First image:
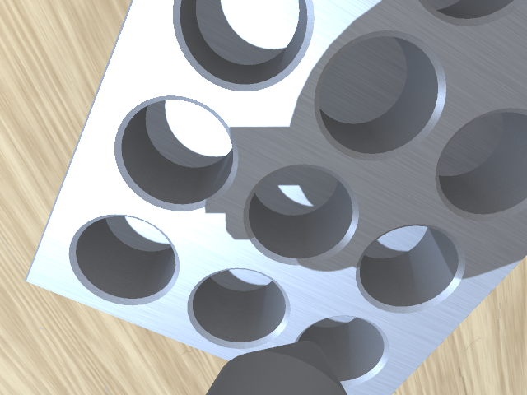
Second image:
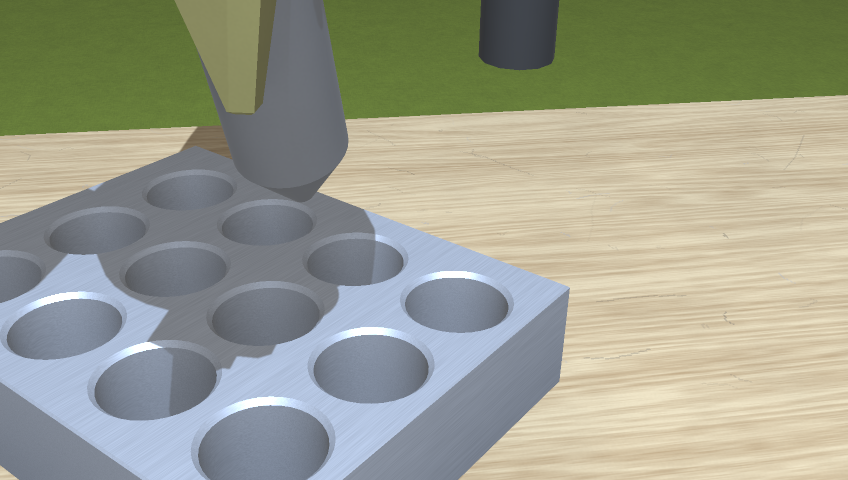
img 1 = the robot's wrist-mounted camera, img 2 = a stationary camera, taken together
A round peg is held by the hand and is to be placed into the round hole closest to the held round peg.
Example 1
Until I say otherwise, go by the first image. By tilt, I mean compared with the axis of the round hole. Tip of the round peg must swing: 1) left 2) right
1

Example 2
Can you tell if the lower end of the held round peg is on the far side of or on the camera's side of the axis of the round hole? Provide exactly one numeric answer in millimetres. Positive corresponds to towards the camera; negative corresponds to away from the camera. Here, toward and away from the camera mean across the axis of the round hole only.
-12

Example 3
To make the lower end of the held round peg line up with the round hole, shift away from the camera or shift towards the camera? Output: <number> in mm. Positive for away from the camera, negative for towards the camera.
-12

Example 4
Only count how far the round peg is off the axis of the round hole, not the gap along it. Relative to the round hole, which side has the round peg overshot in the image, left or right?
Left

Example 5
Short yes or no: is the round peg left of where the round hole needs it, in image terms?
Yes

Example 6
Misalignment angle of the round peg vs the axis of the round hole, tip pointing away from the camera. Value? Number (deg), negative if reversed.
5.7
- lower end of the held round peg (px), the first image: (309, 351)
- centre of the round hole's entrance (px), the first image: (300, 217)
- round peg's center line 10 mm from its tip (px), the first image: (295, 386)
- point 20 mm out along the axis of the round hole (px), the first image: (307, 259)
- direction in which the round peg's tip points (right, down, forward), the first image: [0.36, -0.38, 0.85]
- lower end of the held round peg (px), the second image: (302, 193)
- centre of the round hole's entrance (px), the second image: (265, 311)
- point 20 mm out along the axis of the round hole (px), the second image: (261, 247)
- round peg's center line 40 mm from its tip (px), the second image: (270, 67)
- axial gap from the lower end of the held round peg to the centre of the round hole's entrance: 37 mm
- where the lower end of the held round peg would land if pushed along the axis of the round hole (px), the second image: (308, 316)
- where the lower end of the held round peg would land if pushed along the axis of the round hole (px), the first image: (297, 254)
